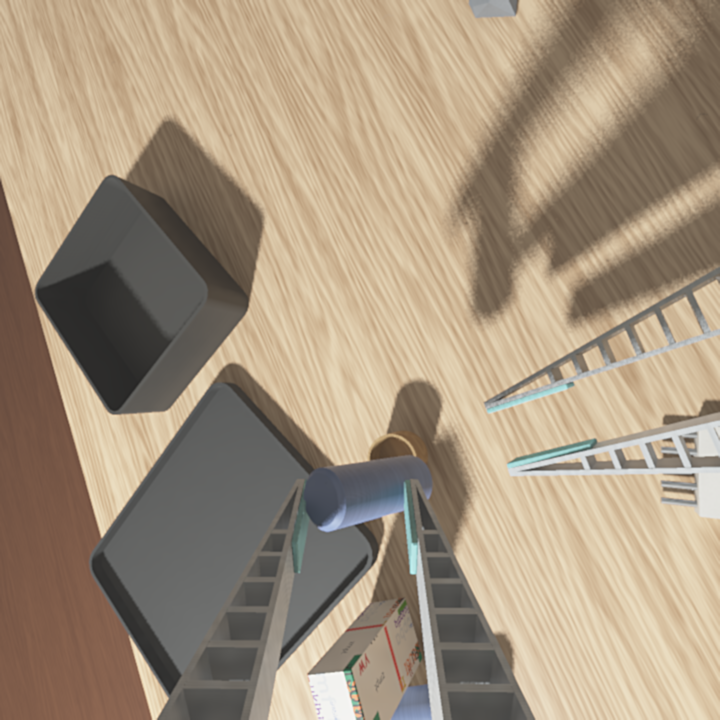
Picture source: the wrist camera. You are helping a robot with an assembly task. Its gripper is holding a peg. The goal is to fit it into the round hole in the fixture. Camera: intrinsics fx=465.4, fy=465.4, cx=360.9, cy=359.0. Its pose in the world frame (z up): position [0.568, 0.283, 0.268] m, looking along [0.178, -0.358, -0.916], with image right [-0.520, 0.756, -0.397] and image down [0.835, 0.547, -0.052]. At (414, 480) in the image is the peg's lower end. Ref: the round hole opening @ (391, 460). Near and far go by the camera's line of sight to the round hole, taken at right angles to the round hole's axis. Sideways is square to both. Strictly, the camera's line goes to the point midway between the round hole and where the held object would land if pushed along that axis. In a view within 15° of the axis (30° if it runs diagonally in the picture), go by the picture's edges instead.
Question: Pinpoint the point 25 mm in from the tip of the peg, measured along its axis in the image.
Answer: (377, 487)
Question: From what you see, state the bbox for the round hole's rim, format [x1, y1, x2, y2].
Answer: [369, 436, 414, 484]
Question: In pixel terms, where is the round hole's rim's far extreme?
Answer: (372, 470)
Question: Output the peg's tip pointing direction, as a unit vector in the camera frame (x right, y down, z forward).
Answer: [0.68, 0.06, 0.73]
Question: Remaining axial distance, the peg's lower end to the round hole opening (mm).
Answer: 41.6 mm
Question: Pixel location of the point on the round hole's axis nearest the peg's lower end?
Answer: (361, 473)
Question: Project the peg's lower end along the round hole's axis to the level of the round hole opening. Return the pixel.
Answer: (437, 465)
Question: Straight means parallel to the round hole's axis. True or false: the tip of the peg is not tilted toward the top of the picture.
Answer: True
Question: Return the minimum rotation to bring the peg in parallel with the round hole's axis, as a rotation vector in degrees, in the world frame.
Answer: [-17, -10, 0]
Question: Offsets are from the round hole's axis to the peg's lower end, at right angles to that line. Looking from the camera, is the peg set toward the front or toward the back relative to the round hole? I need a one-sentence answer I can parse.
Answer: It is set toward the front.
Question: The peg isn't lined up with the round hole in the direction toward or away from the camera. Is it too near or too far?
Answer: Too near
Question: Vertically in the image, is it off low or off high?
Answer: Low
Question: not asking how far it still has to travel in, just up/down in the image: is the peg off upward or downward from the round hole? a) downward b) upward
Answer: a
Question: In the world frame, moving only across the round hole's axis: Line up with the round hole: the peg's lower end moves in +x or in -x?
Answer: +x
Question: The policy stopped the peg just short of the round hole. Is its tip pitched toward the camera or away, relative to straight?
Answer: Its tip is pitched toward the camera.
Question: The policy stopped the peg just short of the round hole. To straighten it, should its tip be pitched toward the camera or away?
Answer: Its tip should be pitched away from the camera.
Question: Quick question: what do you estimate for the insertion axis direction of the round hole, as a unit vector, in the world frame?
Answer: [0.00, 0.00, -1.00]
